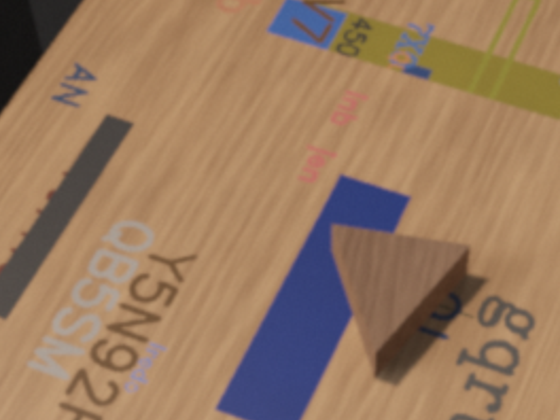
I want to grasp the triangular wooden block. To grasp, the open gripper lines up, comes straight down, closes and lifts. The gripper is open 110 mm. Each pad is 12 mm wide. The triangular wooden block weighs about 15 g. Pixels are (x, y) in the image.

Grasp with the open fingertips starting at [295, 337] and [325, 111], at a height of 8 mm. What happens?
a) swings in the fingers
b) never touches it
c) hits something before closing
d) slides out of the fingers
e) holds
b
